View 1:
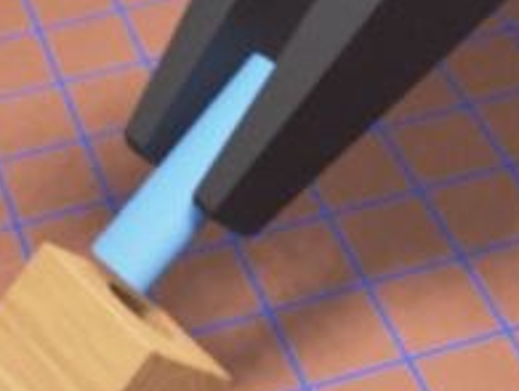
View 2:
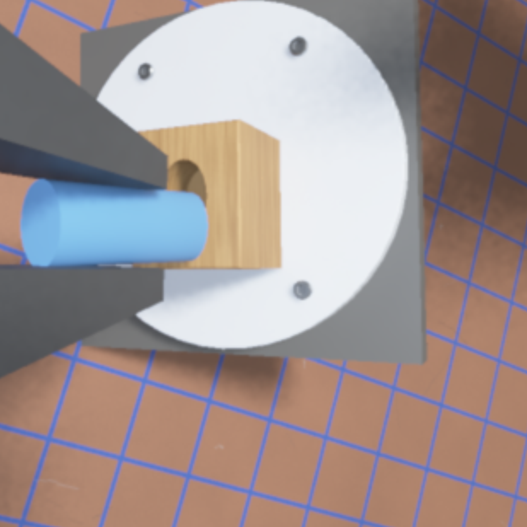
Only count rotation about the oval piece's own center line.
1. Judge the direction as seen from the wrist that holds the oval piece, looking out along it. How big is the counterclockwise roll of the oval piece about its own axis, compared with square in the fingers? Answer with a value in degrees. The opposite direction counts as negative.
0
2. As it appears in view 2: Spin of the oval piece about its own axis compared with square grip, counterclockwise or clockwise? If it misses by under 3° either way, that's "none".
none
